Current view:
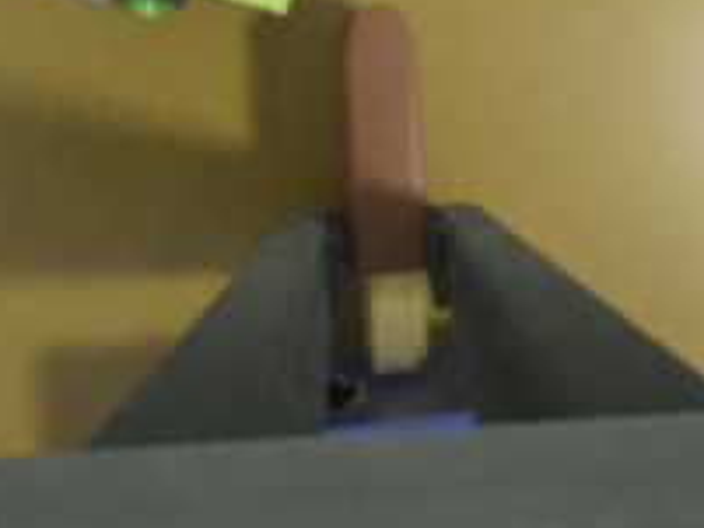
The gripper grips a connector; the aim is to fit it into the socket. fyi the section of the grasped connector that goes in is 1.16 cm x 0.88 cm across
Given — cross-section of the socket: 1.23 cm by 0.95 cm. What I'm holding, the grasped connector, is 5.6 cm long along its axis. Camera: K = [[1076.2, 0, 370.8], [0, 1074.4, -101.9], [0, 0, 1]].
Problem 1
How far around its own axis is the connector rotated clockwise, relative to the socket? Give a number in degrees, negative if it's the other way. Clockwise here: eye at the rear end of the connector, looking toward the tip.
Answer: 1.1
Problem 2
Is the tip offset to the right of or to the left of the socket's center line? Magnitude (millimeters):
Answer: Right, 11.2 mm
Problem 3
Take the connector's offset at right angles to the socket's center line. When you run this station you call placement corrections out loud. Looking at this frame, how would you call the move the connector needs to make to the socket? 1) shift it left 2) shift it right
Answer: 1
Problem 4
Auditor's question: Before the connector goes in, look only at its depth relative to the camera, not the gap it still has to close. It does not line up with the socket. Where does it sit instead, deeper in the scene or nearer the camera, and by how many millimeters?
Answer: Deeper in the scene, 8.6 mm
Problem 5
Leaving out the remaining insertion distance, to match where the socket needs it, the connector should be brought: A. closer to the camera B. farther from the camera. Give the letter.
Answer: A
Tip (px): (390, 358)
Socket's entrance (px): (319, 395)
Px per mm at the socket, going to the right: 6.7
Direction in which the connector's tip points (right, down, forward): [0.05, 1.00, -0.05]
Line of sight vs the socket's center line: 68.1°
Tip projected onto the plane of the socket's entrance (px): (391, 368)
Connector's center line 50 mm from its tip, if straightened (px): (373, 41)
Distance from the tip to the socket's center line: 14.1 mm
